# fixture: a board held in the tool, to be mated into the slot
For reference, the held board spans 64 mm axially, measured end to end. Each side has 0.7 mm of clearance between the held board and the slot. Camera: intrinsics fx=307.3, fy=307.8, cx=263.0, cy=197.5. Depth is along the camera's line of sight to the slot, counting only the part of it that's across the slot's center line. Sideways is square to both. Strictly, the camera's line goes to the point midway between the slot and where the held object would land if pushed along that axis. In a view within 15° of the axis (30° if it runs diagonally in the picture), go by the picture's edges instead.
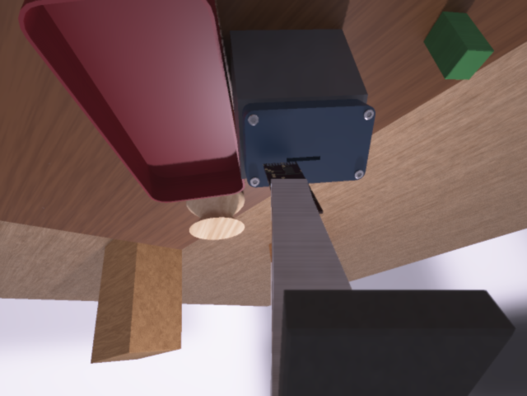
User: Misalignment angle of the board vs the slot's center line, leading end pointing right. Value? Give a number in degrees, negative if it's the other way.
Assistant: 1
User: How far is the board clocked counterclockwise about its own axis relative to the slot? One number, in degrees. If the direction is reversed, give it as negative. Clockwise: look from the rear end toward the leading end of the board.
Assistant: 0
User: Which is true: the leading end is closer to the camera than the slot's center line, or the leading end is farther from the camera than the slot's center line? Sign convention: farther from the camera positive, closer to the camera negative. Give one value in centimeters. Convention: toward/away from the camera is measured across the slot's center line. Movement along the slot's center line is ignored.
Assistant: -0.89
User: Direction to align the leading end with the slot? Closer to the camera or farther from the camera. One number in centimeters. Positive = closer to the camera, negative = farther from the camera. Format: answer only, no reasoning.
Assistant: -0.89
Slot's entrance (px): (303, 159)
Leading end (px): (279, 163)
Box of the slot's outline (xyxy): [286, 156, 320, 162]
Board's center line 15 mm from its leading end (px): (283, 173)
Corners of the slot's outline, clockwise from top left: (286, 158), (320, 156), (320, 159), (286, 162)
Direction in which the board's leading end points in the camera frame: [-0.12, -0.49, 0.86]
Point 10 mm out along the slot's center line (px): (307, 164)
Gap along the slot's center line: 0.60 cm
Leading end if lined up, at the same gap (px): (305, 162)
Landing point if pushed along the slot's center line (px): (278, 160)
